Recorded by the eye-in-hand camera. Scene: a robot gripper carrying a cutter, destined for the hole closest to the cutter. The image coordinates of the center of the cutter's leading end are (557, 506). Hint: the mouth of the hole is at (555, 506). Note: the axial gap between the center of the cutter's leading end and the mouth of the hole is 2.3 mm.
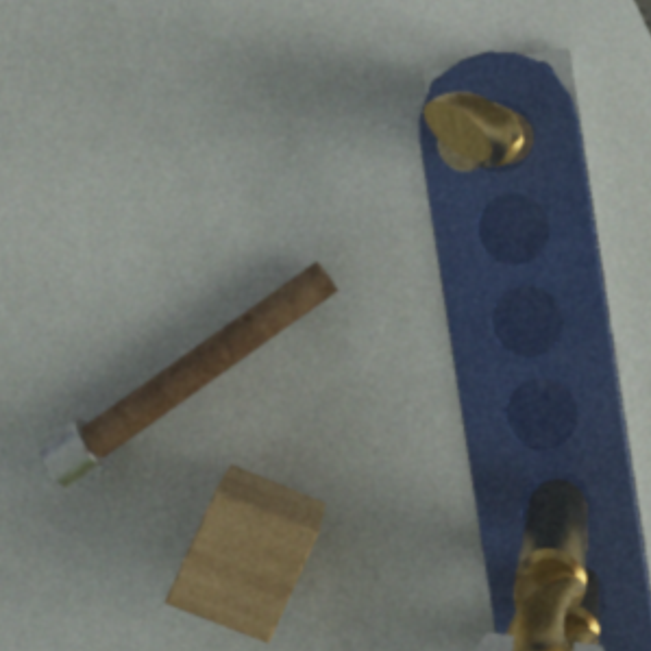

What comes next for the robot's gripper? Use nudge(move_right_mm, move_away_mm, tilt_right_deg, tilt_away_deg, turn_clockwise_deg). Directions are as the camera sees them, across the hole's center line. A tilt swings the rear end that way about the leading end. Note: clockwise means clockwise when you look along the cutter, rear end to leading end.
nudge(-0.4, 0.7, 0, 0, 0)

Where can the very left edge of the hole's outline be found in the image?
(519, 502)

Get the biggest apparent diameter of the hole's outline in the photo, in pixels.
72 px

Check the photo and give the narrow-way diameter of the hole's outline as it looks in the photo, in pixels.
71 px

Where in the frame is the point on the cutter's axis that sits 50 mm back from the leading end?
(546, 616)

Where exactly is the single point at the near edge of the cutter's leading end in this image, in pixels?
(560, 483)

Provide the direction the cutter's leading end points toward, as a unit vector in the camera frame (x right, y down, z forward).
[0.04, -0.02, 1.00]

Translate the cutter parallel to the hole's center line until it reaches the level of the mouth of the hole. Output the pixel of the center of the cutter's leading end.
(558, 502)

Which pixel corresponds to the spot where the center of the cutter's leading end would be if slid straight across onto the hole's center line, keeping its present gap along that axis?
(555, 510)
